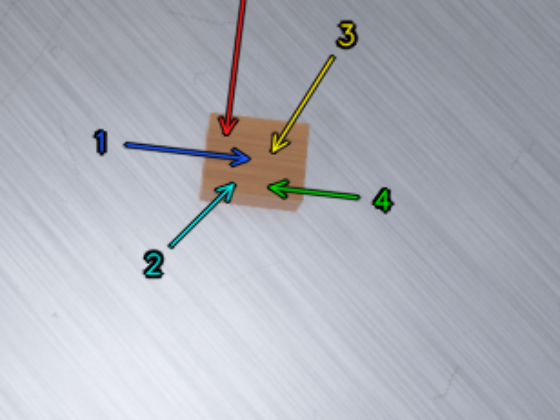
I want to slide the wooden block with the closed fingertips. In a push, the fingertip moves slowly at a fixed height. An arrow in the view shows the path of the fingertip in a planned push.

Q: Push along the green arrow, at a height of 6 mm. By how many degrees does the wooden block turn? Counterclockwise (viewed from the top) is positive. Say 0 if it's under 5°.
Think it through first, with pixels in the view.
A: The push goes from (357, 197) to (271, 187).
In the view, it goes mostly left.
The center of mass is at (253, 162).
The push's line passes below the center of mass.
Pushing left, below the center of mass, turns it clockwise.
Answer: -20
